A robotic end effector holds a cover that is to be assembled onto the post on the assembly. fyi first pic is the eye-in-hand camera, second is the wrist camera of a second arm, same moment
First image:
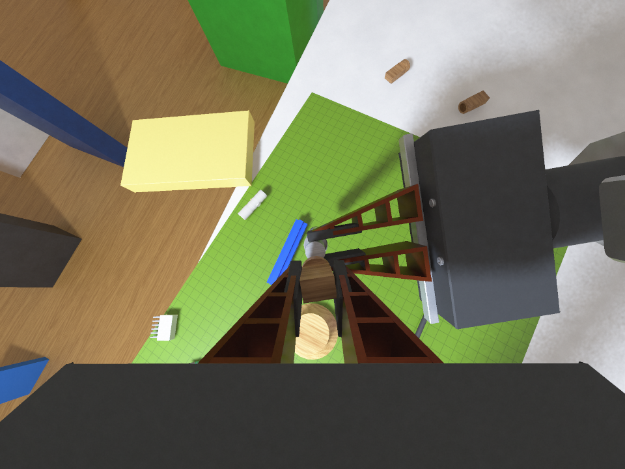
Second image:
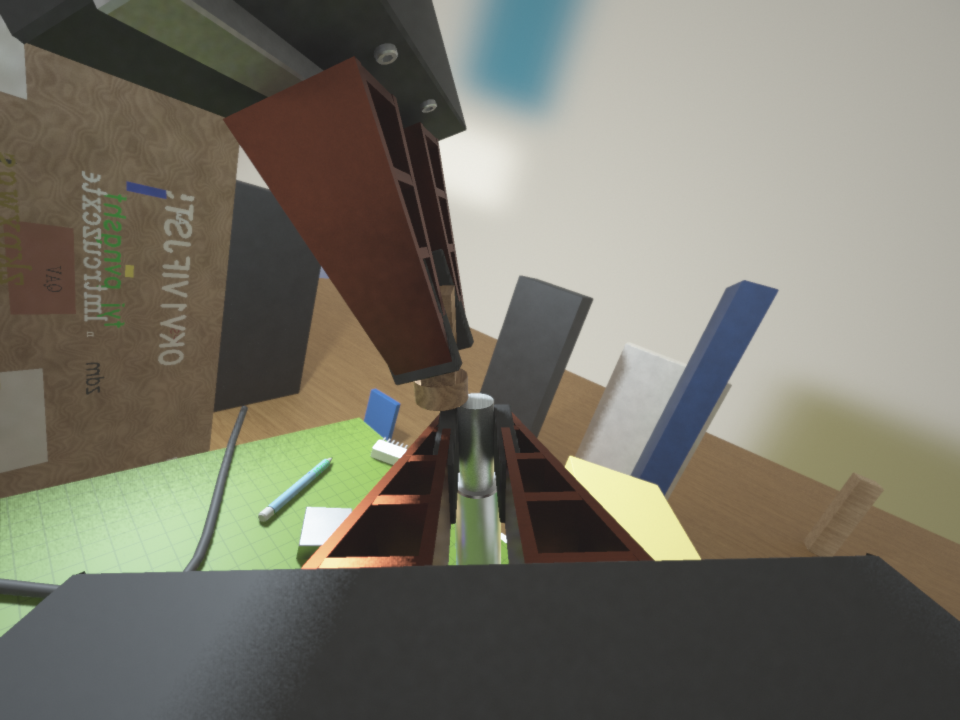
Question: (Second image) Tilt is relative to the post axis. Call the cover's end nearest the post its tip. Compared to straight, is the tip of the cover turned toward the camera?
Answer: No
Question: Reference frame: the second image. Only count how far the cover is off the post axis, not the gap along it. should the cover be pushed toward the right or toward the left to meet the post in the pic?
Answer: toward the right
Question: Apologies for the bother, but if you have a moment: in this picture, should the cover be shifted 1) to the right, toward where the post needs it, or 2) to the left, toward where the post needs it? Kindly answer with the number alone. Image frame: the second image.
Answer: 1
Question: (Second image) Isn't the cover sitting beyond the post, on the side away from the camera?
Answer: Yes
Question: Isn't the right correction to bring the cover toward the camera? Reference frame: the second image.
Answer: Yes
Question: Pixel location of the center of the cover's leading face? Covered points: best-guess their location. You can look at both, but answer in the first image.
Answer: (316, 270)
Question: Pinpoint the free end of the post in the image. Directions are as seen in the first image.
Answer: (315, 251)
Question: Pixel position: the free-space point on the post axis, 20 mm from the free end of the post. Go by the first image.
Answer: (315, 257)
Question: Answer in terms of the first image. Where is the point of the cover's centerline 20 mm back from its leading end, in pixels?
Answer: (317, 279)
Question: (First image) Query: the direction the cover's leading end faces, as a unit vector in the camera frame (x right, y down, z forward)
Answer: [-0.01, -0.07, 1.00]
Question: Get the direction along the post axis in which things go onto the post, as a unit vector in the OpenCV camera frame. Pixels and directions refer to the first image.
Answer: [0.03, -0.08, 1.00]
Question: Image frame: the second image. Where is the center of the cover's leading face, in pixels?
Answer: (441, 398)
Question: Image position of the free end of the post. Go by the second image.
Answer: (475, 400)
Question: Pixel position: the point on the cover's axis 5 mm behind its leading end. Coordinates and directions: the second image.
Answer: (441, 385)
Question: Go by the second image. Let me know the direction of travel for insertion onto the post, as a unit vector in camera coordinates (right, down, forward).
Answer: [0.02, 0.95, 0.32]
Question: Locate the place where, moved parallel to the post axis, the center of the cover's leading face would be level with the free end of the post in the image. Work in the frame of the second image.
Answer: (441, 399)
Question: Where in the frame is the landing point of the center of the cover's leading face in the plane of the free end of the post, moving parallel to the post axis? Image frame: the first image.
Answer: (316, 270)
